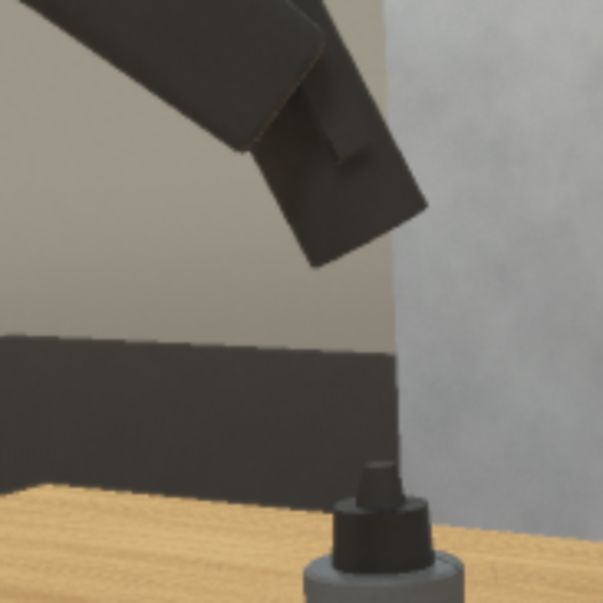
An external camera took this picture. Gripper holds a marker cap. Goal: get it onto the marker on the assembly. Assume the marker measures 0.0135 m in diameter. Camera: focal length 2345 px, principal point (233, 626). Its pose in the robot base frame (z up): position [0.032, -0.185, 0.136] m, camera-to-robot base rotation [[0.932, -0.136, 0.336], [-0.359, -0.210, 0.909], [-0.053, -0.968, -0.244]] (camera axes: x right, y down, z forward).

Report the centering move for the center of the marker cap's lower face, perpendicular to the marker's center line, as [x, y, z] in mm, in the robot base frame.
[2.7, 6.0, 0.0]
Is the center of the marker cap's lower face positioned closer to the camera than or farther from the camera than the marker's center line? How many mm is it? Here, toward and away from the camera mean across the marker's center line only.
Unclear from this view: somewhere between 13.0 mm closer and 2.0 mm closer. A closer look or another angle would help.
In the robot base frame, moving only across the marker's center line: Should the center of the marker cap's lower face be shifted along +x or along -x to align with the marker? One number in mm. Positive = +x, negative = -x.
2.7
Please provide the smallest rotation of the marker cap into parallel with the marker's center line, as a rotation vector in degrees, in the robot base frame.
[12, 22, 0]
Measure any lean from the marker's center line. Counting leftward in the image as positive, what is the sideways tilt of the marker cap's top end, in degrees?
25°
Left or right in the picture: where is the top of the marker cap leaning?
Left
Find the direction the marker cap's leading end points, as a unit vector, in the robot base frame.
[0.38, -0.21, -0.90]
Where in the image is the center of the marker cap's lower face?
(370, 238)
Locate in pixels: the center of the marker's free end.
(379, 464)
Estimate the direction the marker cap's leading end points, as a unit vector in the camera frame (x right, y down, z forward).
[0.47, 0.87, 0.16]
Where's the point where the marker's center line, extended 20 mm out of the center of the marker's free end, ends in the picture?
(373, 307)
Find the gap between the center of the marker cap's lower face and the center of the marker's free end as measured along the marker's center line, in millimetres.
29.2 mm
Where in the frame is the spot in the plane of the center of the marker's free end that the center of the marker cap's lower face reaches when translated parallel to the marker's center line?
(379, 473)
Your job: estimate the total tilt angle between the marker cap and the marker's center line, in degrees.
26°
